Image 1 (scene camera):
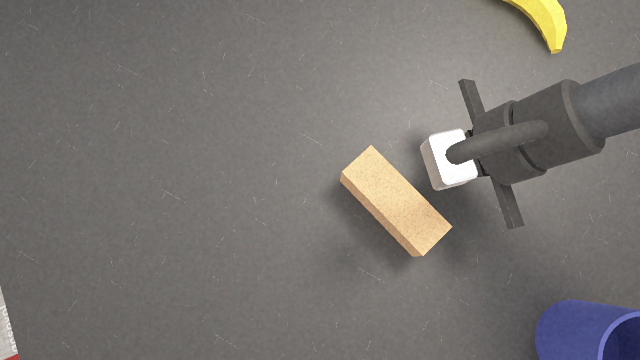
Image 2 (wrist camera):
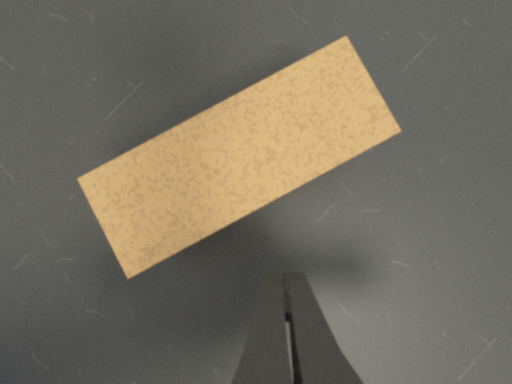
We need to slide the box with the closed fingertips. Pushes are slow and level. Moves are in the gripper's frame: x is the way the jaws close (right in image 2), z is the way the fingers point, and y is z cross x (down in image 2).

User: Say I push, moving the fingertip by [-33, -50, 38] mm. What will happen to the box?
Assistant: It slides, and turns clockwise by about 40° (seen from above).

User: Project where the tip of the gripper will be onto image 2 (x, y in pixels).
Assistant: [201, 112]

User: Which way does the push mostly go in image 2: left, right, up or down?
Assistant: up
